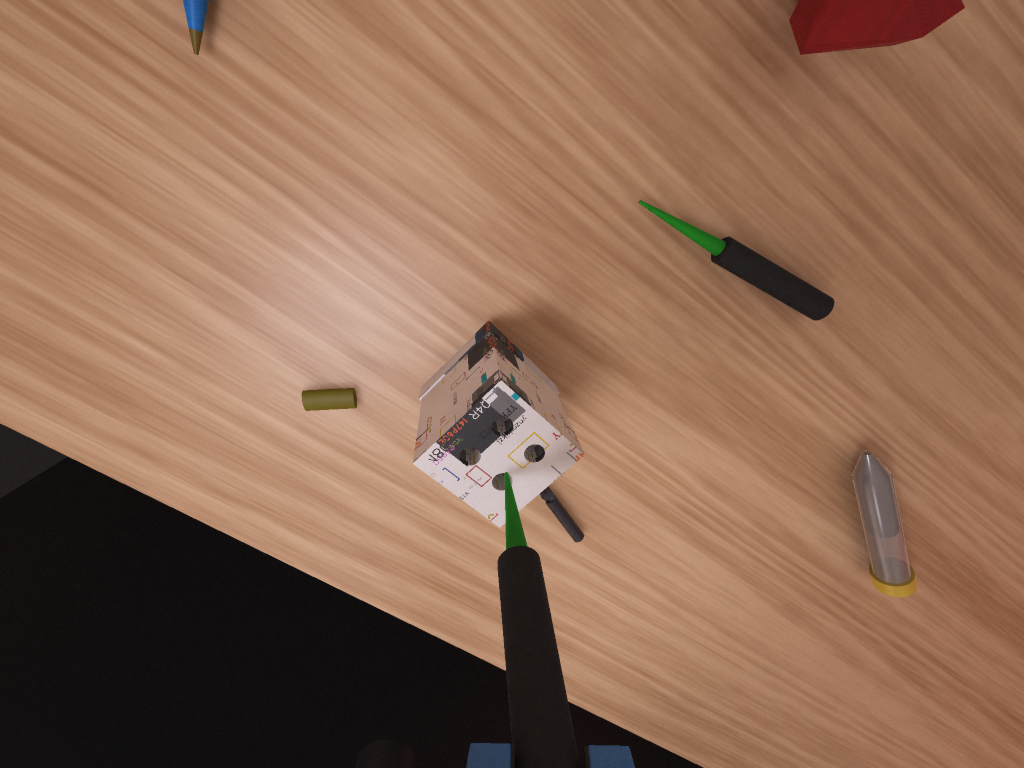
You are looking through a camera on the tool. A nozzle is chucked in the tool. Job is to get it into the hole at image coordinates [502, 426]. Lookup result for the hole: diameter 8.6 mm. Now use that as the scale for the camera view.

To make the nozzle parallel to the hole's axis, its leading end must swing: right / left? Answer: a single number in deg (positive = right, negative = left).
-1
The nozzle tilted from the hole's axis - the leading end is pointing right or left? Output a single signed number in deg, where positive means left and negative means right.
-1
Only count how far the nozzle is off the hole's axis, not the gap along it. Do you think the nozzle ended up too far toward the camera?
No
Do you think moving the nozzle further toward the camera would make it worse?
No
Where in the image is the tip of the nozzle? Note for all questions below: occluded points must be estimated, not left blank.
[506, 473]
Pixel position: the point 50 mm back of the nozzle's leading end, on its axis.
[519, 568]
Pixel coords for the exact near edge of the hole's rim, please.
[501, 417]
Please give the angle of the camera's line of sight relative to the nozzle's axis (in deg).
35°
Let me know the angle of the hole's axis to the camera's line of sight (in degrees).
30°
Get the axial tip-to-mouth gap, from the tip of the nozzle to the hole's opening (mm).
0.2 mm
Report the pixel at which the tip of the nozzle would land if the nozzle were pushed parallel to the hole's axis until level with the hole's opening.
[506, 473]
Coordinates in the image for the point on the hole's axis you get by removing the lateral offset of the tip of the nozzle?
[502, 426]
